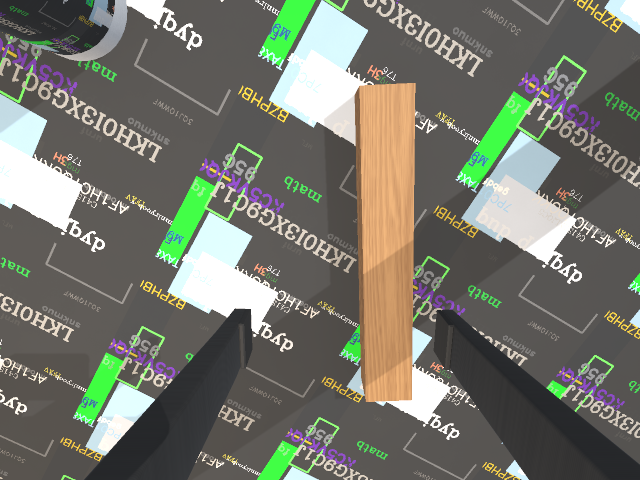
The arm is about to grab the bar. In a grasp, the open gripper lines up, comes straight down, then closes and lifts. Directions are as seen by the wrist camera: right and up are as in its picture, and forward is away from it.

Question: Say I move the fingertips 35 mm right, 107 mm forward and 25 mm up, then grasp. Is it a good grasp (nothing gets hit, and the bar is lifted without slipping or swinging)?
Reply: Yes.

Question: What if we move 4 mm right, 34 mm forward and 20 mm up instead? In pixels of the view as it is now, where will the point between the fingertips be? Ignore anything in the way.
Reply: (346, 272)

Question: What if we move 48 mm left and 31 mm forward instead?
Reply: (238, 313)
